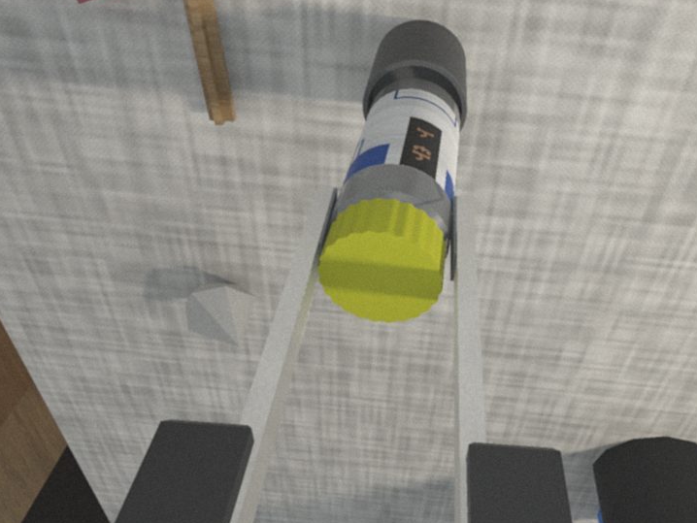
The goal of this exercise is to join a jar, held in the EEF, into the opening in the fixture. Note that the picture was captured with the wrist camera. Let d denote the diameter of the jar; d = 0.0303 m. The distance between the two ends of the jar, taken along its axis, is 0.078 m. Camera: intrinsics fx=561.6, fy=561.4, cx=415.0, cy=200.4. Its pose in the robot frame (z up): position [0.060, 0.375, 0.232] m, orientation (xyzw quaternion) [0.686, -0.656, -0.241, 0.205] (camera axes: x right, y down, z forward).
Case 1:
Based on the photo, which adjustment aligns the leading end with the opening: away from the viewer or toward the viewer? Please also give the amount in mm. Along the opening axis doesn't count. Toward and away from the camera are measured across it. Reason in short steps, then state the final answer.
Leading end at (415, 117), opening at (414, 110)
Gap along the axis ≈ 2.0 mm
Pushed straight in, it lands at (415, 114)
Its miss has a component of 4.4 px away from the viewer
Scale that way ≈ 2.63 px/mm
Offset = 4.4 / 2.63 = 1.7 mm
Answer: toward, 1.7 mm
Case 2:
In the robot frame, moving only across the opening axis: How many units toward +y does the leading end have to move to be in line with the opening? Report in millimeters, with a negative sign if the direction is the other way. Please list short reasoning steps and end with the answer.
Move to the right ≈ -0.6 mm, along [-0.09, -1.00, 0.00]
Move away from the viewer ≈ -1.7 mm, along [-1.00, 0.09, 0.00]
y: -0.6 × -1.0 + -1.7 × 0.09 = 0.4 mm
Answer: 0.4
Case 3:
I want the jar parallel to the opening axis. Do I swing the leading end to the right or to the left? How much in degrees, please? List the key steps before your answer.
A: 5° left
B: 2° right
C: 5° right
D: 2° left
Leading end at (415, 117)
50 mm back along its center line: (395, 206)
If it were straight, that would be at (403, 207)
The difference has a component of 8.0 px to the left
At about 3.75 px/mm, that's 8.0 / 3.75 = 2.1 mm
Its rear end leans asin(2.1 / 50) = 2° that way, so its leading end points to the right
Answer: D
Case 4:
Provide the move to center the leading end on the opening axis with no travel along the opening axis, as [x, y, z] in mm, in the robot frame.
[1.7, 0.5, 0.0]
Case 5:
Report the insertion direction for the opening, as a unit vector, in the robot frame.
[0.00, 0.00, -1.00]
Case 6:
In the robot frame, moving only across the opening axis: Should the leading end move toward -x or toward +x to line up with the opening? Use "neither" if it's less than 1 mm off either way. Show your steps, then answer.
Move to the right ≈ -0.6 mm, along [-0.09, -1.00, 0.00]
Move away from the viewer ≈ -1.7 mm, along [-1.00, 0.09, 0.00]
x: -0.6 × -0.09 + -1.7 × -1.0 = 1.8 mm
Answer: +x
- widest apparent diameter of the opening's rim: 94 px
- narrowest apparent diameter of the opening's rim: 84 px
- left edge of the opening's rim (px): (367, 103)
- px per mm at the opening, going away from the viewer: 2.6
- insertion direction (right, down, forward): [0.06, -0.60, 0.80]
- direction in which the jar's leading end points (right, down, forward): [0.10, -0.59, 0.80]
